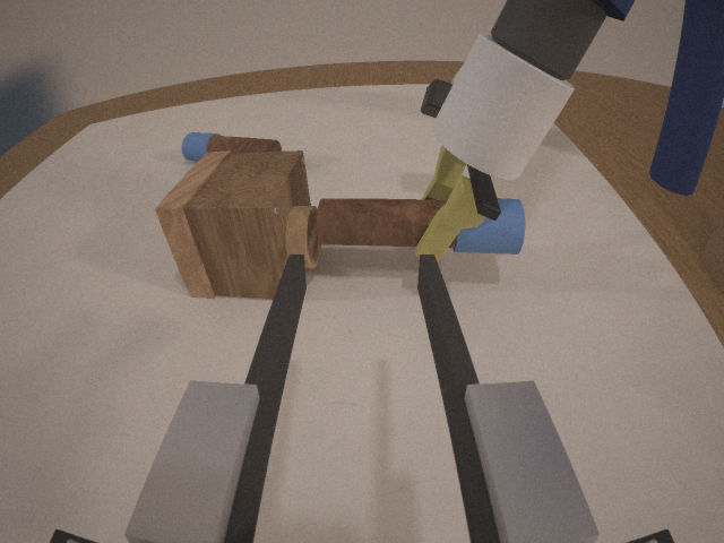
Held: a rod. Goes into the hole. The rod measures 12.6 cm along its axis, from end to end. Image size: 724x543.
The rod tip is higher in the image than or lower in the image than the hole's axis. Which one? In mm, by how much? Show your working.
Tip at [322, 221], hole at [314, 237]
Gap along the axis ≈ 6.5 mm
Pushed straight in, it lands at [312, 221]
Its miss has a component of 15.9 px up in the image
Scale that way ≈ 1.52 px/mm
Offset = 15.9 / 1.52 = 10.5 mm
So: Higher, 10.5 mm
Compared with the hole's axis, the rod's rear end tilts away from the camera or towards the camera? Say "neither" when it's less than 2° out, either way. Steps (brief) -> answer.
If it were straight, the rod would be seen about 77° from end-on
It's seen about 77° from end-on
Its rear end leans 77 - 77 = 0°
So: neither
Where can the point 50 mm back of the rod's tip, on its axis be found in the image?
[399, 222]
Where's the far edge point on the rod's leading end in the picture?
[326, 222]
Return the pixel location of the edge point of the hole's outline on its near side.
[308, 237]
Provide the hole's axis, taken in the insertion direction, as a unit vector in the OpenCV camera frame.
[-0.99, -0.04, 0.13]
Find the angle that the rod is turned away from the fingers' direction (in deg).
66°
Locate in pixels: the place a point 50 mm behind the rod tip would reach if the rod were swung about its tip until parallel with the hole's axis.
[399, 223]
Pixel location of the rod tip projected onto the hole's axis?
[323, 237]
